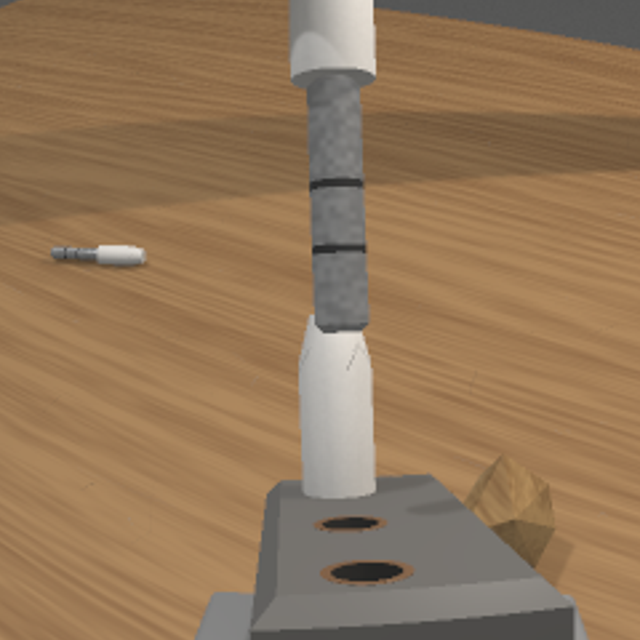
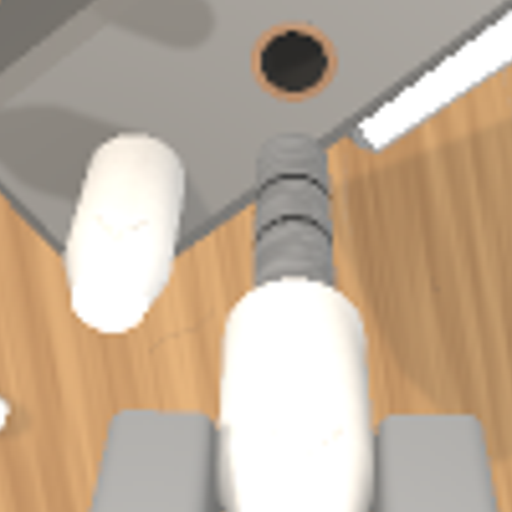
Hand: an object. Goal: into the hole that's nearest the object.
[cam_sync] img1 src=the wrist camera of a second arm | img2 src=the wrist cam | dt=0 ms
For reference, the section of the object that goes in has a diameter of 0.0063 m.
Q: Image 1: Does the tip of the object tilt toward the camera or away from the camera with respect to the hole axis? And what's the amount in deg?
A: 1° away

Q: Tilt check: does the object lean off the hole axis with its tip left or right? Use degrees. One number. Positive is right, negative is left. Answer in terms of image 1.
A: 1

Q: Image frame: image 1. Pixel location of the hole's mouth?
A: (350, 523)

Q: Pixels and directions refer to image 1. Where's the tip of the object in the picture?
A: (342, 332)

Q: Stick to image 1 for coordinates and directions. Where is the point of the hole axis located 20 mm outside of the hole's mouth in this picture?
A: (344, 354)

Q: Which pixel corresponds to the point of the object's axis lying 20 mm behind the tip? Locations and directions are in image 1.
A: (335, 161)

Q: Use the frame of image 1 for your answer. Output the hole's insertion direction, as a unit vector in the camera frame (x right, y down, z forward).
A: [0.03, 1.00, -0.06]

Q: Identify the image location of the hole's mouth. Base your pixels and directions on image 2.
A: (293, 61)

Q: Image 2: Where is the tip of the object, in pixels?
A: (292, 159)

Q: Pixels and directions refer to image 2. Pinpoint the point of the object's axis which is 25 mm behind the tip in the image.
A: (293, 304)

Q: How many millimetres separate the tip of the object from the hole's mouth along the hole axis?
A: 22.6 mm

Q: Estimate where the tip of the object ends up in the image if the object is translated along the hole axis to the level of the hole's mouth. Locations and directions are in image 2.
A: (295, 62)

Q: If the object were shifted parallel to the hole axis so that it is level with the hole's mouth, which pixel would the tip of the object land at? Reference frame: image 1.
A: (349, 524)

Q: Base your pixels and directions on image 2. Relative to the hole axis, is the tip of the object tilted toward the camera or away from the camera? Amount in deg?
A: 0°

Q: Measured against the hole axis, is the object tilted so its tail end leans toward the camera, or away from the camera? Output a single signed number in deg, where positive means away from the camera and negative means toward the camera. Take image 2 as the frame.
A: 0

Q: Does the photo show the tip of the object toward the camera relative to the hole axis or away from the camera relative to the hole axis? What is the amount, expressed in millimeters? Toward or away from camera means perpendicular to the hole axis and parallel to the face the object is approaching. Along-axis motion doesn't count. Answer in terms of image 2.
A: 0.0 mm

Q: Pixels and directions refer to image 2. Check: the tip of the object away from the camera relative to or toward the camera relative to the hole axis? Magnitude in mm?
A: 0.0 mm
